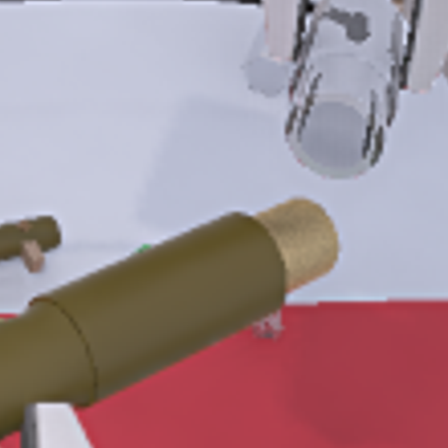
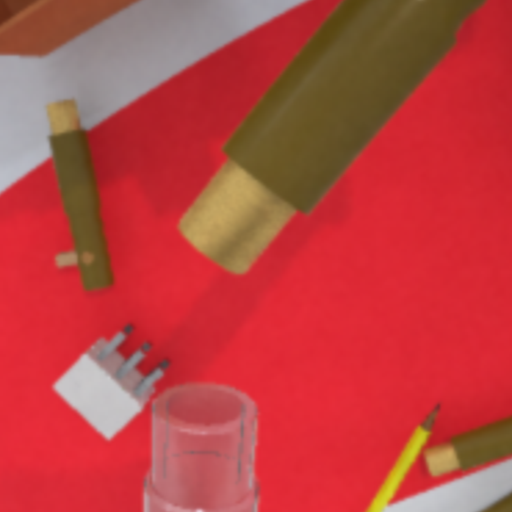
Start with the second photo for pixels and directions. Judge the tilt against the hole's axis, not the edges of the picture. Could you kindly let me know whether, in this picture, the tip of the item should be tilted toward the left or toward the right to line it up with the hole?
The tip should be tilted toward the right.
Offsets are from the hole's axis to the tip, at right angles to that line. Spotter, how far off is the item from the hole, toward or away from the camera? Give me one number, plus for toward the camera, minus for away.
-4.7 mm
